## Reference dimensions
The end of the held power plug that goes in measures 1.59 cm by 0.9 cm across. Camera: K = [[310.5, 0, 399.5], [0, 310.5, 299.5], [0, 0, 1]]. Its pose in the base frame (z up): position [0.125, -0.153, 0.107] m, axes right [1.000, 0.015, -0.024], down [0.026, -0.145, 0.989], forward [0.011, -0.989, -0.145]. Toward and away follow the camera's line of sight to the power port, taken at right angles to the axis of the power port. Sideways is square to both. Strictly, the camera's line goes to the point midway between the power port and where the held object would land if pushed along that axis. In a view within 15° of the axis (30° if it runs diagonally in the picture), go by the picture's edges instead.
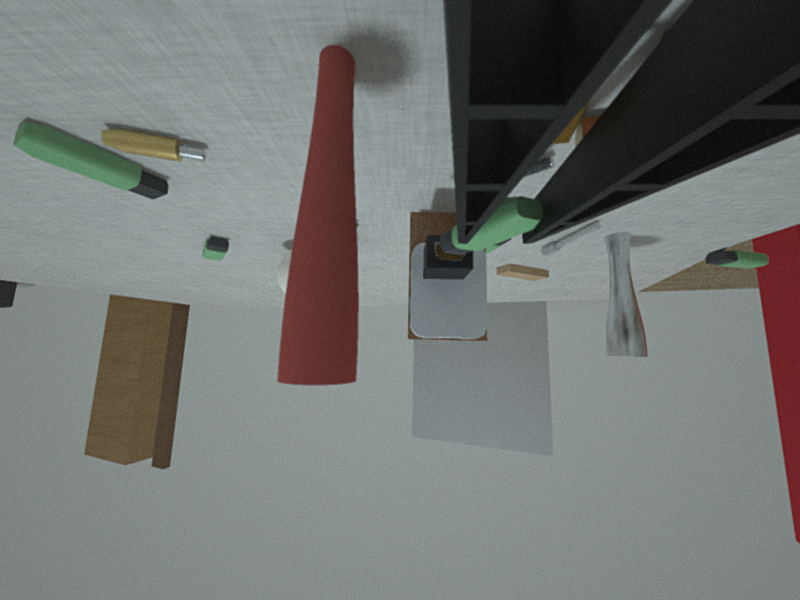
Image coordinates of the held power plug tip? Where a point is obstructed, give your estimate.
(452, 245)
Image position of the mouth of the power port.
(450, 251)
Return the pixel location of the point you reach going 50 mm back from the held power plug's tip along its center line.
(520, 212)
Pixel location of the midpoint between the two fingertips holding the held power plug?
(494, 229)
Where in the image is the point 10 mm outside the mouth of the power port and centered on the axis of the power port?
(453, 246)
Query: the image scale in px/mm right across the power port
1.8
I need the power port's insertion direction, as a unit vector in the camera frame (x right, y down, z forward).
[0.00, 0.15, 0.99]
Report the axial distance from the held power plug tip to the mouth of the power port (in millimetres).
8.3 mm
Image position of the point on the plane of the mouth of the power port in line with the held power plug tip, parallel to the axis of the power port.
(450, 250)
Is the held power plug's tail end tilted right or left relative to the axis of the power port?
right
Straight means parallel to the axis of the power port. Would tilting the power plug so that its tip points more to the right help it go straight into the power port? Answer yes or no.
yes
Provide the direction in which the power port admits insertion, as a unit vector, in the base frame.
[0.01, -1.00, 0.00]
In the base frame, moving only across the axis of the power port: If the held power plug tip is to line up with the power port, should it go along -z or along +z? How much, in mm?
+z, 0.8 mm
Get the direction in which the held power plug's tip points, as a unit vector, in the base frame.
[-0.37, -0.93, -0.02]
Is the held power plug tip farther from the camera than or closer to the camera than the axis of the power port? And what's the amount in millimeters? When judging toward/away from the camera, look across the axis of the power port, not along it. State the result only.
farther, 0.7 mm
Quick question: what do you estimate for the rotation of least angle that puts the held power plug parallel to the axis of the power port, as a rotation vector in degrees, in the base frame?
[-1, 0, 22]
